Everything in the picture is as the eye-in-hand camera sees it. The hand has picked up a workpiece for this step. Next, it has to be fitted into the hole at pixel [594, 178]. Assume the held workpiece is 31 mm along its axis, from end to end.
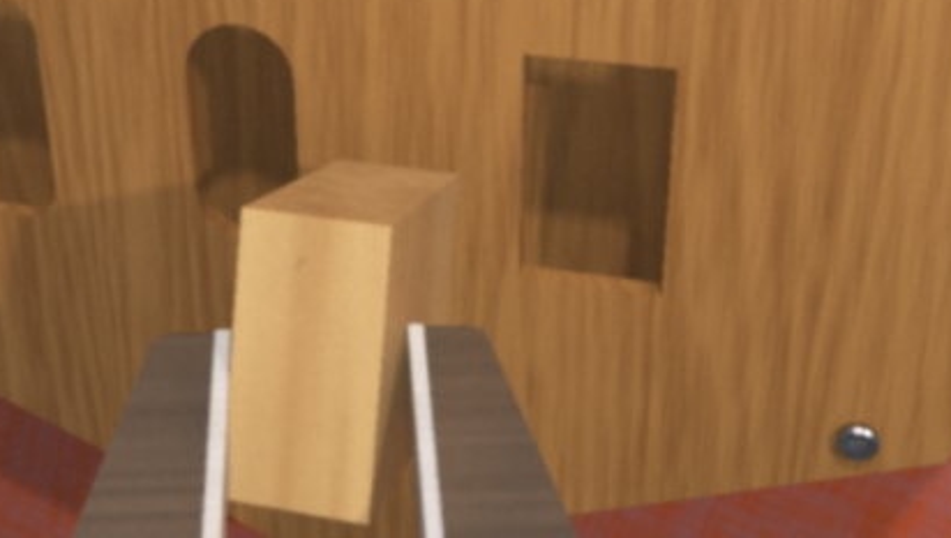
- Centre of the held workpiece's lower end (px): (388, 284)
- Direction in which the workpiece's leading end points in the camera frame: [0.24, -0.01, 0.97]
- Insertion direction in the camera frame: [0.27, -0.38, 0.89]
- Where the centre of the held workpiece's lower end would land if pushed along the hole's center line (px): (416, 223)
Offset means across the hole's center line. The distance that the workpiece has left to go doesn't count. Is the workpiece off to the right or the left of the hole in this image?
The left
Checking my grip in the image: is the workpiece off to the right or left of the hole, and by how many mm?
Left, 16.5 mm
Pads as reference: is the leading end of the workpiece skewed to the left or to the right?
Right
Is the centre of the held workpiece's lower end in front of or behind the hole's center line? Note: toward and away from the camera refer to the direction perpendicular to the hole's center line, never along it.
Behind
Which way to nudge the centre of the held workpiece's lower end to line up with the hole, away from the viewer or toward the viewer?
Toward
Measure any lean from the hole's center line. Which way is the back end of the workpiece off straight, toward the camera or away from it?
Toward the camera, by 21°.
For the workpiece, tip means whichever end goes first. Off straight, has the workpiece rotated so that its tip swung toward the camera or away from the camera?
Away from the camera
